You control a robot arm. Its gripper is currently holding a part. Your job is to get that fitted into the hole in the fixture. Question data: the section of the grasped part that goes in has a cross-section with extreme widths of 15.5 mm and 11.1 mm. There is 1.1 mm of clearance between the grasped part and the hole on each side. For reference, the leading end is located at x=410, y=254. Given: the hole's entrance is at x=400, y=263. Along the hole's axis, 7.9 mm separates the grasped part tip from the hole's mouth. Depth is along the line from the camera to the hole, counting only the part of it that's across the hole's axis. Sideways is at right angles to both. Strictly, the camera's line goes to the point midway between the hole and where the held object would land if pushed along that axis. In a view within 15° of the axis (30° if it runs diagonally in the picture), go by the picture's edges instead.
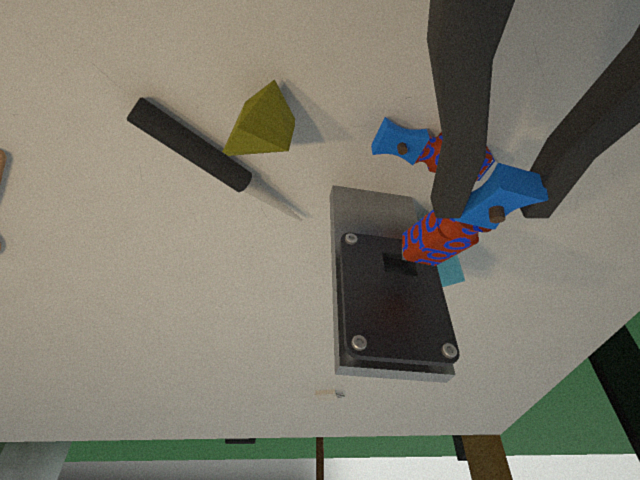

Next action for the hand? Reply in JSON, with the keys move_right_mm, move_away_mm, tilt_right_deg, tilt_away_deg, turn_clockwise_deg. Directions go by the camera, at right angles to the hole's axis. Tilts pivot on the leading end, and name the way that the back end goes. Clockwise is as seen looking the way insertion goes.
{"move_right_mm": -2.5, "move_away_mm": -1.8, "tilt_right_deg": -15, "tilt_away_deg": 12, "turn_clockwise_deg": 0}
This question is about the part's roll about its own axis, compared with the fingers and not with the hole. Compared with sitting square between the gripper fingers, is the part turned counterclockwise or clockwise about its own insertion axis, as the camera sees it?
Clockwise
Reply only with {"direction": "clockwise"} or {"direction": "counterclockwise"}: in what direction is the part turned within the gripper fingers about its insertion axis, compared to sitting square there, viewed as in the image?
{"direction": "clockwise"}
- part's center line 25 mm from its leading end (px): x=438, y=236
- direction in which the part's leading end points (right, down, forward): [-0.30, 0.37, 0.88]
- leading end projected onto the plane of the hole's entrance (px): x=405, y=264
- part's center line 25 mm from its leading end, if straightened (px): x=430, y=221
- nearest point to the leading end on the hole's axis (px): x=405, y=254
